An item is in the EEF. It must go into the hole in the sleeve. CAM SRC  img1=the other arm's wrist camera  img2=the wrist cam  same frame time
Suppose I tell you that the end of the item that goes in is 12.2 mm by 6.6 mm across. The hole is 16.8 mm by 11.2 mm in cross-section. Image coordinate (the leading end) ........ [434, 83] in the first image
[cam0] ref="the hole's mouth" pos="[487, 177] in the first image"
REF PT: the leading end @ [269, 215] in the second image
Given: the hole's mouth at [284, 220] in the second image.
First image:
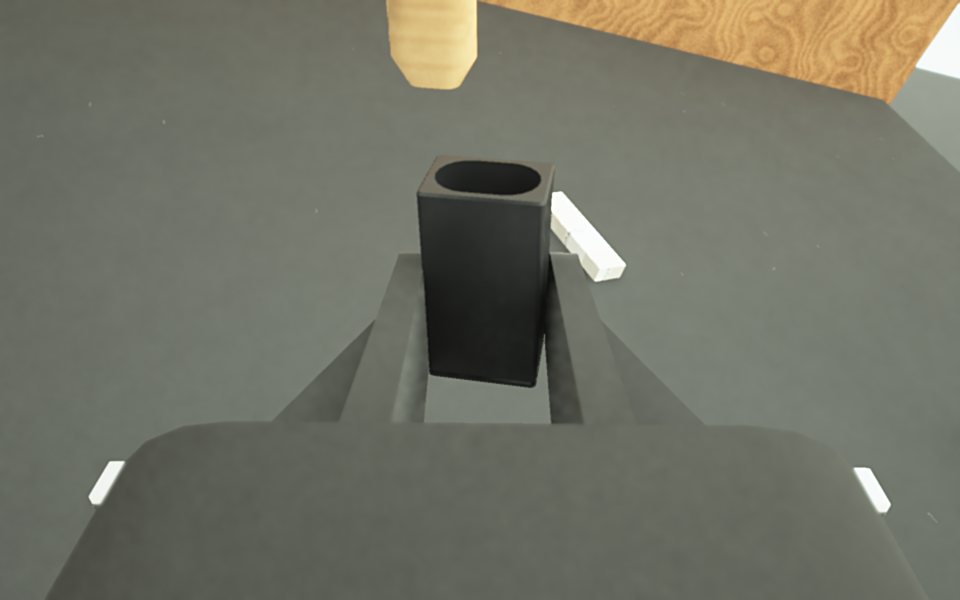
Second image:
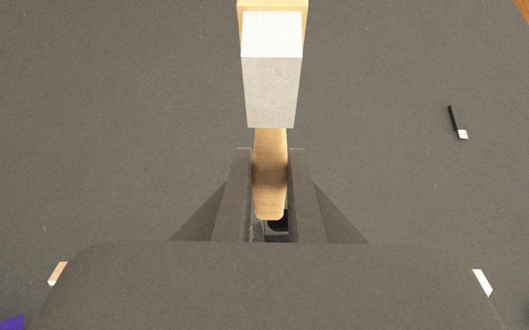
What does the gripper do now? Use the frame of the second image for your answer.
Roll the item 3° counterclockwise, as seen from its back end. Shift the item 7.1 mm right and 2.6 mm farther from the camera. Then guide it straight in.
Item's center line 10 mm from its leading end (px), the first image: [431, 9]
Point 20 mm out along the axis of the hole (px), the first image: [487, 46]
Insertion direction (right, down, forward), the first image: [0.01, 0.80, 0.60]
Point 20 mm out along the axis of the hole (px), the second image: [286, 207]
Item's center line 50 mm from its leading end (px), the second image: [269, 171]
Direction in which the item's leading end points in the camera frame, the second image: [0.01, 0.41, 0.91]
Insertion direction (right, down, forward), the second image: [0.01, 0.41, 0.91]
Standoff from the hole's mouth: 15.0 mm
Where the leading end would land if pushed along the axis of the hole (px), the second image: [269, 224]
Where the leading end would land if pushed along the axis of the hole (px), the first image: [439, 178]
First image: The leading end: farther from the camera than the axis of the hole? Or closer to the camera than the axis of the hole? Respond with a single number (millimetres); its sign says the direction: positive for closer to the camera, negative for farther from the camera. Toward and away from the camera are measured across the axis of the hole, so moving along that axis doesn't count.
0.0
